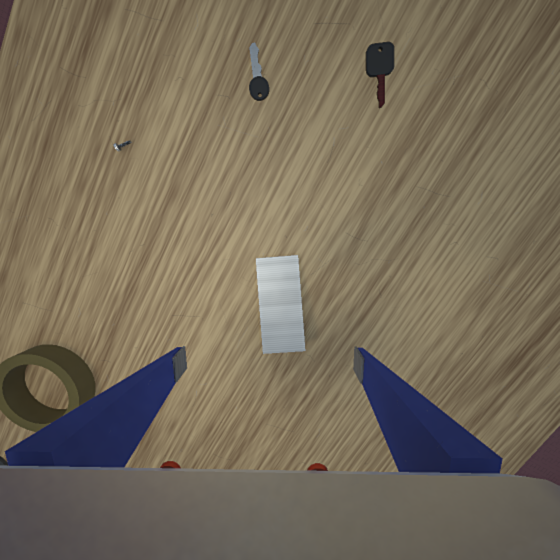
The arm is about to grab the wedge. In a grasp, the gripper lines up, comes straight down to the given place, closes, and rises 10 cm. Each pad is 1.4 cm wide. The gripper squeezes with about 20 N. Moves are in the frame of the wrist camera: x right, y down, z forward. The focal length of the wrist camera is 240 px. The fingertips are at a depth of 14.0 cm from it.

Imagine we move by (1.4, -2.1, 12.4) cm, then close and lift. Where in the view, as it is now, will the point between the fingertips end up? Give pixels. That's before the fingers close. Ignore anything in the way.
(286, 302)

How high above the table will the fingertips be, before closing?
0.5 cm

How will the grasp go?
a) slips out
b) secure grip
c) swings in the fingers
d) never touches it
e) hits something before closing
b

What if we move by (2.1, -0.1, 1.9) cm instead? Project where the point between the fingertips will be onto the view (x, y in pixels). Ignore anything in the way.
(302, 347)

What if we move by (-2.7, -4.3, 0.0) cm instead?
(222, 283)

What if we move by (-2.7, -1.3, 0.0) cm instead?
(223, 335)

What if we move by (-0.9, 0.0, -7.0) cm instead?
(226, 435)

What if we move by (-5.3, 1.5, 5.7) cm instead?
(207, 353)

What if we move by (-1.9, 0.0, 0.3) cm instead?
(236, 356)

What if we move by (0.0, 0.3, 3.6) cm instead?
(271, 346)

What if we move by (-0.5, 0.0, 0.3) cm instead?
(261, 355)
